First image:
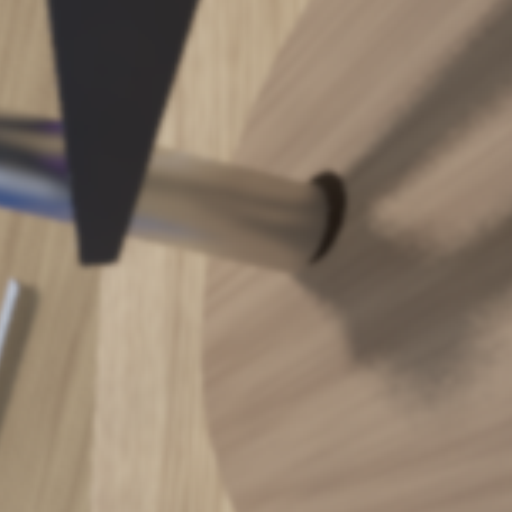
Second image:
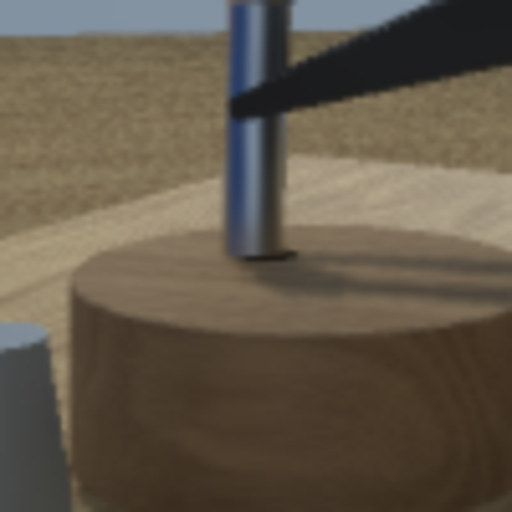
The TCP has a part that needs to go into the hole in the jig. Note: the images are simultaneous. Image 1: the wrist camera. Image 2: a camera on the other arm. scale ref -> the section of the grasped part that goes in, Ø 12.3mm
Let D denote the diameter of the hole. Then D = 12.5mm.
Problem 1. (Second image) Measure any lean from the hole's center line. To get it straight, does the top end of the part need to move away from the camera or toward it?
Toward
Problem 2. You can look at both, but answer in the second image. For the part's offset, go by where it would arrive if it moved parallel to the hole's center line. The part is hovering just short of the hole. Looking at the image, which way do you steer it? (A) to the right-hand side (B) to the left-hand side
A
